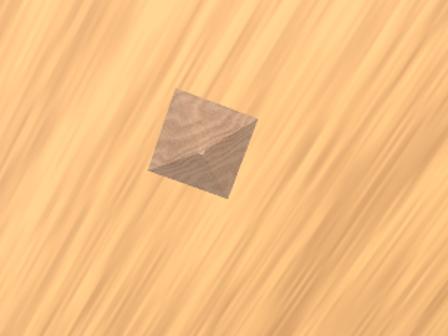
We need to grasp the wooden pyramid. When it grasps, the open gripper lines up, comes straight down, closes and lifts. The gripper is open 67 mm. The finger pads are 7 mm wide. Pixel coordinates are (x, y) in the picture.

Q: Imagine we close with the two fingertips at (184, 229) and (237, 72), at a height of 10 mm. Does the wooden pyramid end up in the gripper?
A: No.
